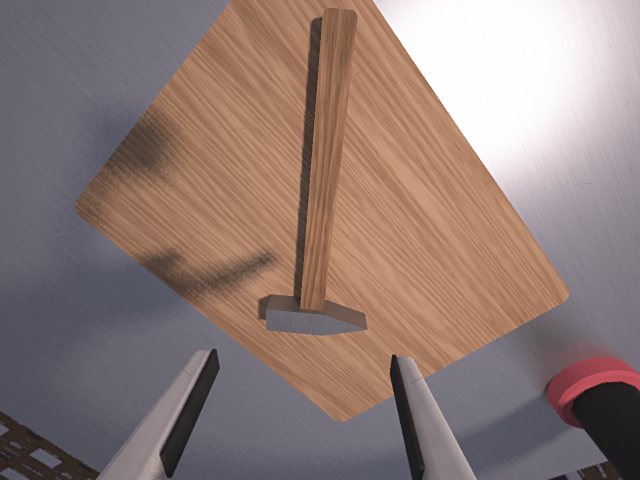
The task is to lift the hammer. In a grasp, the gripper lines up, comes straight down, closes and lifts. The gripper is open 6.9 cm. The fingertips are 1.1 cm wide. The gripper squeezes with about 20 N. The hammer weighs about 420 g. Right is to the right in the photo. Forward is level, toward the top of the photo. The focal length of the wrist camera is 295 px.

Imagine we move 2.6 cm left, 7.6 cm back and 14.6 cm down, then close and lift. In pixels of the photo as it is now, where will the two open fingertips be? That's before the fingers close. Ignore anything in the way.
[256, 300] and [328, 302]

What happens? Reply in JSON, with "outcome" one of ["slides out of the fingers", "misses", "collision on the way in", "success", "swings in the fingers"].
{"outcome": "success"}

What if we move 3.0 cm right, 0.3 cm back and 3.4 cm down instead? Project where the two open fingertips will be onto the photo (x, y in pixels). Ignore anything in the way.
[300, 313] and [438, 316]
